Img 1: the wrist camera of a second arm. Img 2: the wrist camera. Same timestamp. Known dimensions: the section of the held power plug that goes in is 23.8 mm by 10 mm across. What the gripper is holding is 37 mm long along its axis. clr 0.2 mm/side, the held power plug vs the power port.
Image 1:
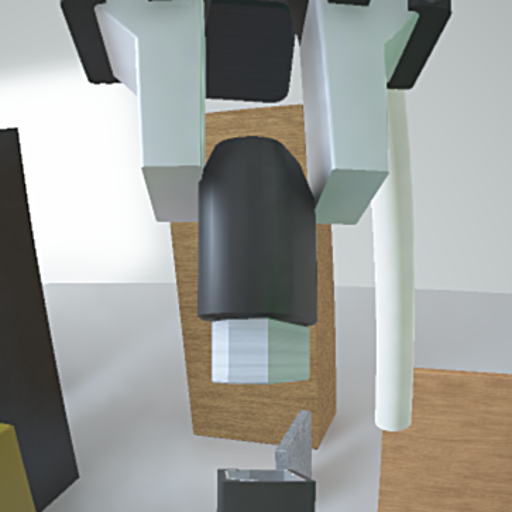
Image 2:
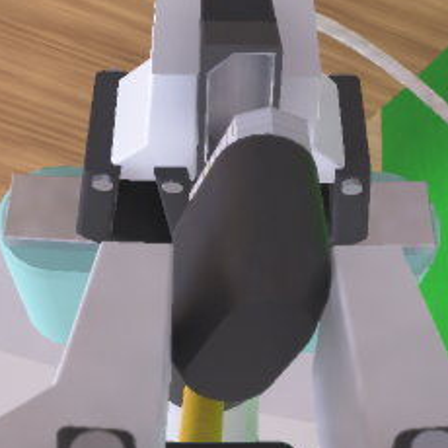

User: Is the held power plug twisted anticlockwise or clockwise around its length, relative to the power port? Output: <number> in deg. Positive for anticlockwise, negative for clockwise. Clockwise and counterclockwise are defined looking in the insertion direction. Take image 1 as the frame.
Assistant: -22.9
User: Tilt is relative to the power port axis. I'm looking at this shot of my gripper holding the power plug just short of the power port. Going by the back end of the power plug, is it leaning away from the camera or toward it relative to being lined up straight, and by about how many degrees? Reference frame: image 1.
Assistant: Toward the camera, 6.8°
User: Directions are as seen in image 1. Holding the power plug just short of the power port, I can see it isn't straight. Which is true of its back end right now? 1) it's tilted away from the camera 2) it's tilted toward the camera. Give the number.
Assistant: 2
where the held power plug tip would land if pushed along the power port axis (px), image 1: (260, 474)
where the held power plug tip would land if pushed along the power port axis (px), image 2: (238, 118)
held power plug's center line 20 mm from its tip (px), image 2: (244, 256)
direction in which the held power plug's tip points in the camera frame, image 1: [-0.01, 1.00, 0.00]
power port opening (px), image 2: (238, 119)
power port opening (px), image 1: (260, 474)
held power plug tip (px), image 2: (241, 165)
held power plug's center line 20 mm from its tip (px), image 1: (261, 257)
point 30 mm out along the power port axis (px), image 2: (245, 221)
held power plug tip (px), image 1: (261, 381)
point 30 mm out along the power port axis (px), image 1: (261, 290)
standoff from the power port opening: 15 mm
